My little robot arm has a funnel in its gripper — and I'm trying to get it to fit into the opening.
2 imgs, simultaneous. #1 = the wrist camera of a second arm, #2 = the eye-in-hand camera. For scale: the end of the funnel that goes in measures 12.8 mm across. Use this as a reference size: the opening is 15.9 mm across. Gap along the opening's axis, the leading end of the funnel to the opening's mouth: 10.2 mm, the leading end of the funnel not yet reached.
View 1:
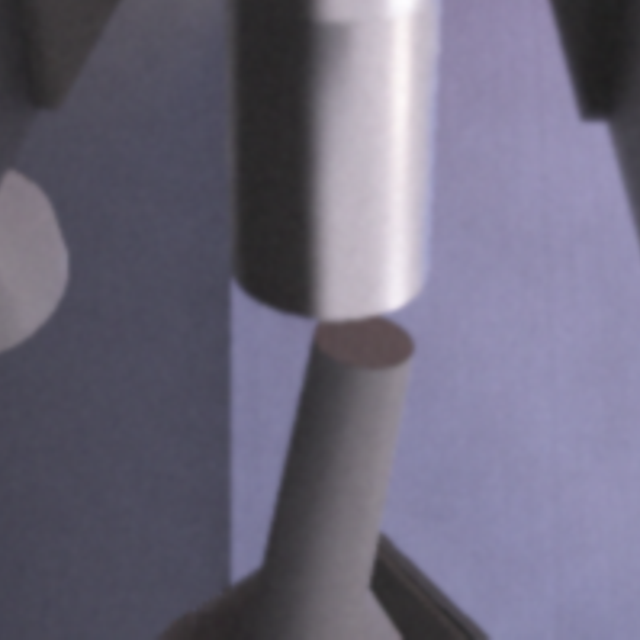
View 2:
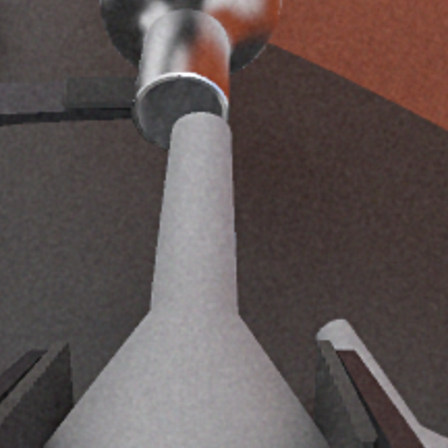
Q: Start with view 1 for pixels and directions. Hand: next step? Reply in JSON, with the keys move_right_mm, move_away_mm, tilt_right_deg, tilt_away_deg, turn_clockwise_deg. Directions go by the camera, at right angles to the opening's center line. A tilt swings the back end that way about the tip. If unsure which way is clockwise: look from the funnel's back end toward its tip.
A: {"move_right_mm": -3.4, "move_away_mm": -3.6, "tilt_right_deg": 9, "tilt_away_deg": -1, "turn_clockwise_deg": 0}
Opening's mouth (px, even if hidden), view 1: (329, 270)
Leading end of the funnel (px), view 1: (364, 339)
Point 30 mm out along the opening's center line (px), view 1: (330, 505)
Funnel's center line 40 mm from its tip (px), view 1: (310, 597)
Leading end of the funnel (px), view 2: (201, 133)
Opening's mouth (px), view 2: (180, 114)
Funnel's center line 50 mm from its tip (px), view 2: (191, 394)
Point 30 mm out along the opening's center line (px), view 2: (172, 220)
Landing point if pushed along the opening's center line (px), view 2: (202, 102)
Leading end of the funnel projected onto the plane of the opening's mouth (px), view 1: (365, 252)
